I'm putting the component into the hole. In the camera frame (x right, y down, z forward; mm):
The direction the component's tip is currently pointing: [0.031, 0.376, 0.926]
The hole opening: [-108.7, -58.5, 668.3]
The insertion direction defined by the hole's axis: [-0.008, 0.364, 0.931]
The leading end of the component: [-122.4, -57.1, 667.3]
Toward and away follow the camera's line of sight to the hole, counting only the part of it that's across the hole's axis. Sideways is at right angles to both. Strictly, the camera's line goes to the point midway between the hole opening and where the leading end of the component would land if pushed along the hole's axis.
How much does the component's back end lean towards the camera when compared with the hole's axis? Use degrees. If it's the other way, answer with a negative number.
-1

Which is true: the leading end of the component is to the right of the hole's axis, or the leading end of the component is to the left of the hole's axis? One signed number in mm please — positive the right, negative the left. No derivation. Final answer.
-13

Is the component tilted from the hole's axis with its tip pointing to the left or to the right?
Right
